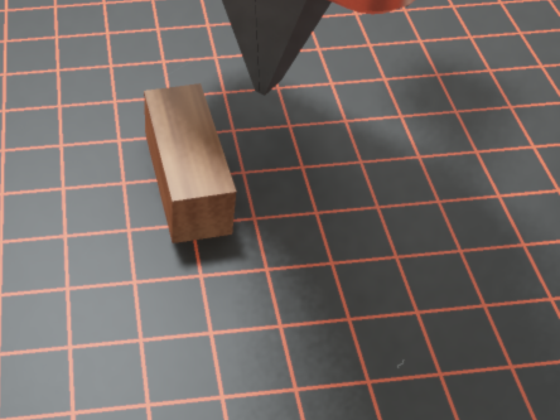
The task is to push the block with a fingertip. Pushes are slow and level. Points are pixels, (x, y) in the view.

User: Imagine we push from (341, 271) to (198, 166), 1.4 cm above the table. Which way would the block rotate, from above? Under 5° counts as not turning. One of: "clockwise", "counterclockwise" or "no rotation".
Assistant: clockwise
